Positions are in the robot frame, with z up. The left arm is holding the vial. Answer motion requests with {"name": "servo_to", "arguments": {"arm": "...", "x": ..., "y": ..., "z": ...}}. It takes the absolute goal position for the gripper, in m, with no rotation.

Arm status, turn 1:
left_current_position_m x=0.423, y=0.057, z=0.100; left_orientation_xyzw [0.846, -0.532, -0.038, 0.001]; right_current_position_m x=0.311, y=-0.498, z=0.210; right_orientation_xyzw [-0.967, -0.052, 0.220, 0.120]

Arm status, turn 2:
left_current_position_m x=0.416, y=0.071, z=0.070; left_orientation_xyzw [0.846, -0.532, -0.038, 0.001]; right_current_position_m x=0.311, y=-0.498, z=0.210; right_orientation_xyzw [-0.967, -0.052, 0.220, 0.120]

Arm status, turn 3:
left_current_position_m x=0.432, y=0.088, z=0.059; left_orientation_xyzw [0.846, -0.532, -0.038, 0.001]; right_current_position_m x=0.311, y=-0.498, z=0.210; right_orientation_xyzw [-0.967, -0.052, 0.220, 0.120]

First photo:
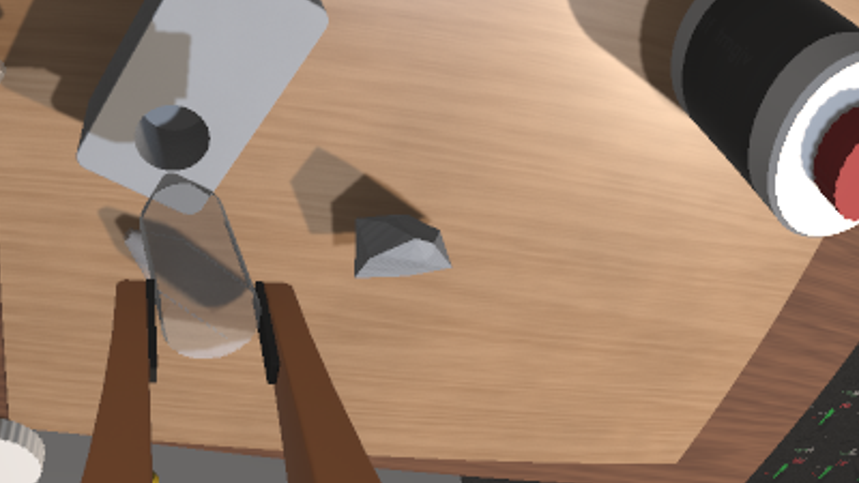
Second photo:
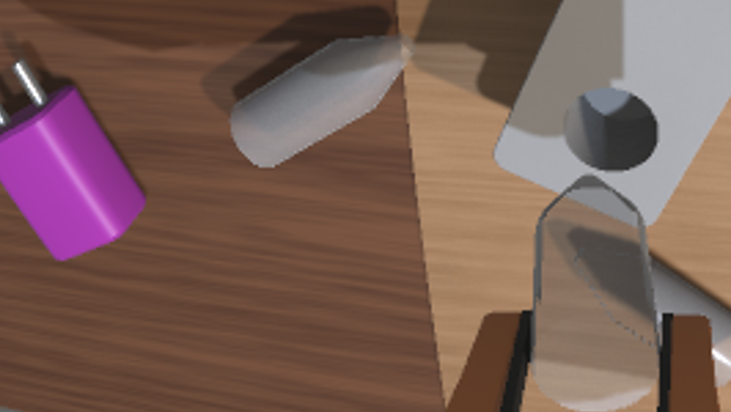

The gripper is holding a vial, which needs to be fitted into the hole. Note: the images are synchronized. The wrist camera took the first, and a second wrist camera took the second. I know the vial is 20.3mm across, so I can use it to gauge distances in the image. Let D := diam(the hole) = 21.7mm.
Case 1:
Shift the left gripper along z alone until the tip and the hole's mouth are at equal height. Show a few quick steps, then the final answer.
Now at x=0.432, y=0.088, z=0.059
Move by x=0.000, y=0.000, z=-0.031
x: 0.432 + 0.000 = 0.432
y: 0.088 + 0.000 = 0.088
z: 0.059 - 0.031 = 0.028
Final answer: {"name": "servo_to", "arguments": {"arm": "left", "x": 0.432, "y": 0.088, "z": 0.028}}
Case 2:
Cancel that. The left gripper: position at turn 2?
x=0.416, y=0.071, z=0.070
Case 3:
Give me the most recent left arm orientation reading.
[0.846, -0.532, -0.038, 0.001]
